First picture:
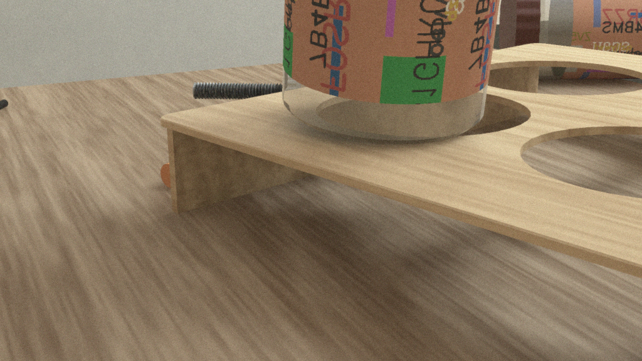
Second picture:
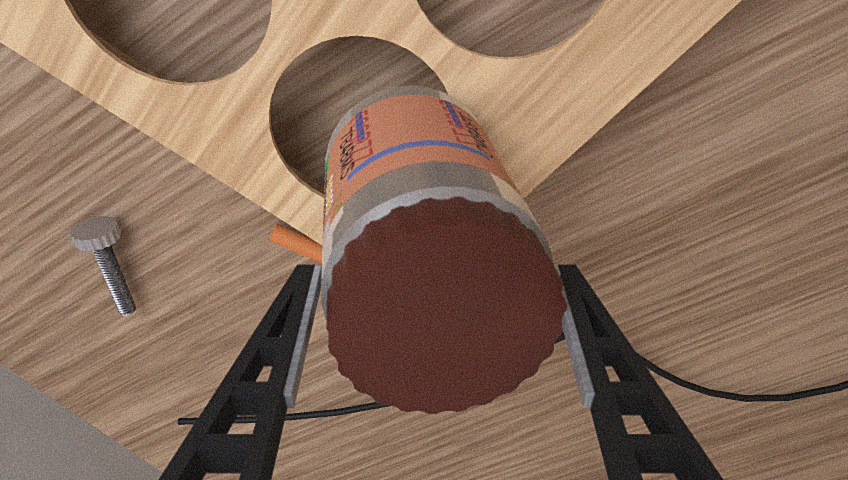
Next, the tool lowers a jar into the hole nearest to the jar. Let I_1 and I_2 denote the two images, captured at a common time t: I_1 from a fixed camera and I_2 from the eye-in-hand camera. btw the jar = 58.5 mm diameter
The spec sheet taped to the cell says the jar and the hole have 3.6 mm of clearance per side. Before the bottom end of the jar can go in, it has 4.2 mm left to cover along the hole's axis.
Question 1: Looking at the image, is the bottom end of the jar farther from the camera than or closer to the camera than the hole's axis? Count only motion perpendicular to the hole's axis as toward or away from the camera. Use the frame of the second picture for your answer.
farther
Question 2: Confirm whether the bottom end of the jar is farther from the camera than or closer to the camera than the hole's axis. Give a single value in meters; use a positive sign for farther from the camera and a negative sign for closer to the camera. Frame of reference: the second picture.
0.009
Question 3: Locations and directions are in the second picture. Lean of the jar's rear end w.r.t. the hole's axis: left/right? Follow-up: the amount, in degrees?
right, 7°
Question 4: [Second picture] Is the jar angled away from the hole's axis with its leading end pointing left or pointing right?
left
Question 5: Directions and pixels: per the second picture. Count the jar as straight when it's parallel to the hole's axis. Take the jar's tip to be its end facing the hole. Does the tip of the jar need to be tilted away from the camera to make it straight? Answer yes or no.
no
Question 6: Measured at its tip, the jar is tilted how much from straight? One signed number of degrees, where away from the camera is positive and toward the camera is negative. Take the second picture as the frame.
+5°
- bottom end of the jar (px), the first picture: (382, 107)
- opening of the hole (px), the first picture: (422, 109)
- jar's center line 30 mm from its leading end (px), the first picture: (390, 5)
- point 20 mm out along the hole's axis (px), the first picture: (423, 44)
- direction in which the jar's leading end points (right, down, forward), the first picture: [-0.05, 0.90, 0.44]
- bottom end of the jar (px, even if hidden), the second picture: (407, 164)
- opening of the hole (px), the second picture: (362, 129)
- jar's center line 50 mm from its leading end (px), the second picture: (425, 234)
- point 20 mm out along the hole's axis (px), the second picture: (357, 155)
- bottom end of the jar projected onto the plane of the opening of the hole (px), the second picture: (408, 158)
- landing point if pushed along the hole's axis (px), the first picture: (382, 121)
